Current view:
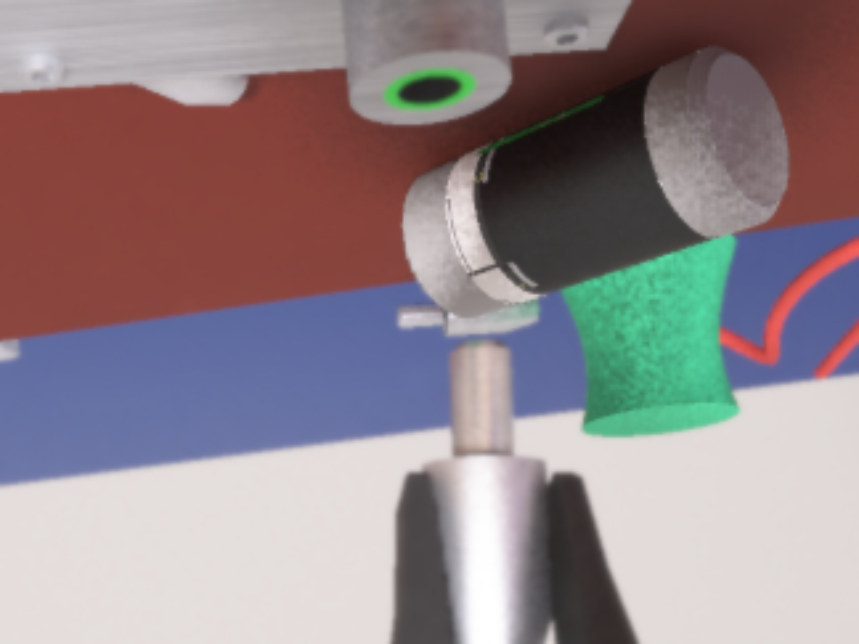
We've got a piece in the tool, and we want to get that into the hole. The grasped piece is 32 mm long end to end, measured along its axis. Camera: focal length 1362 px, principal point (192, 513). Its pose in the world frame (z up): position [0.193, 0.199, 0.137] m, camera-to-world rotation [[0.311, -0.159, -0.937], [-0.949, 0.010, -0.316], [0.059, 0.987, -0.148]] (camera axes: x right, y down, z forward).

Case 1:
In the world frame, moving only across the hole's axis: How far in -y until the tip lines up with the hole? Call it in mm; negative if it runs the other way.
-1
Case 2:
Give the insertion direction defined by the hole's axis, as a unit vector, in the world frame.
[0.00, 0.00, -1.00]
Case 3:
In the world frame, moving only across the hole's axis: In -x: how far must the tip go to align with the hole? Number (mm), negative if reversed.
4
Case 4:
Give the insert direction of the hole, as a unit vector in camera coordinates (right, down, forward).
[-0.06, -0.99, 0.15]
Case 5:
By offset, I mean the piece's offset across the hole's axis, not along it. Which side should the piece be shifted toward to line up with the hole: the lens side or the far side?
the far side
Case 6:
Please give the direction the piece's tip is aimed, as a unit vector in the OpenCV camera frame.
[0.00, -0.99, 0.12]
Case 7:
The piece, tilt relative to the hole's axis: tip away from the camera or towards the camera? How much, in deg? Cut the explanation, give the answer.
Towards, 1 degree
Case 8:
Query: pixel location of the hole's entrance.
(429, 89)
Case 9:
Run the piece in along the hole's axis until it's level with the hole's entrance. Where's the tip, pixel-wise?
(455, 73)
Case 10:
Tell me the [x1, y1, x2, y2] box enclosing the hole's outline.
[396, 74, 462, 104]
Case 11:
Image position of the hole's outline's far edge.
(431, 103)
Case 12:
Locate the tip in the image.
(480, 344)
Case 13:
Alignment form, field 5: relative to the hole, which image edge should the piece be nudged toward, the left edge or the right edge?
Left edge
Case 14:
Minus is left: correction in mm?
-2 mm
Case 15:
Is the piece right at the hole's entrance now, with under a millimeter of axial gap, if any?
No
